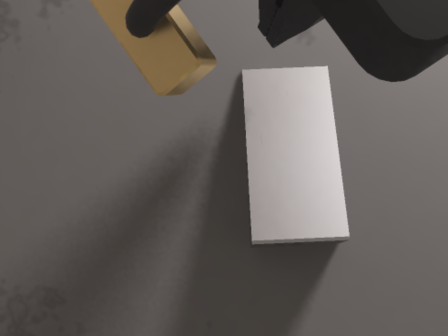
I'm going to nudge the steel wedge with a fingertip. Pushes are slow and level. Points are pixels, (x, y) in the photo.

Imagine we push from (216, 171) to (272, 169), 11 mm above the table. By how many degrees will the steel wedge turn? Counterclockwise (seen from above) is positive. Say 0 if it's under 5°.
-9
